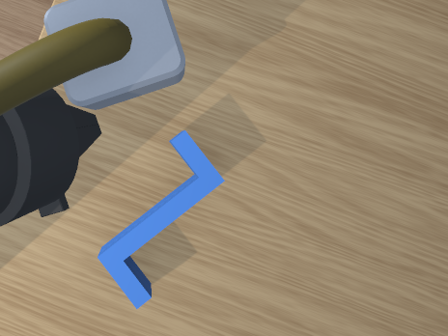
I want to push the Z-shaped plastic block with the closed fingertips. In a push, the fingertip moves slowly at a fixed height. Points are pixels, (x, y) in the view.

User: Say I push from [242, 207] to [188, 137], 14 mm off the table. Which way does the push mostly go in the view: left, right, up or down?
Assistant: up

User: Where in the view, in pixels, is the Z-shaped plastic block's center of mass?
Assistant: [160, 215]

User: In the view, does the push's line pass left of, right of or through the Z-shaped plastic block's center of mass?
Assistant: Right of it

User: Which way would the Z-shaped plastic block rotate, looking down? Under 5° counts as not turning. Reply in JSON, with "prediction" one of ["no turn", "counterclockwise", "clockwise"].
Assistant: {"prediction": "counterclockwise"}
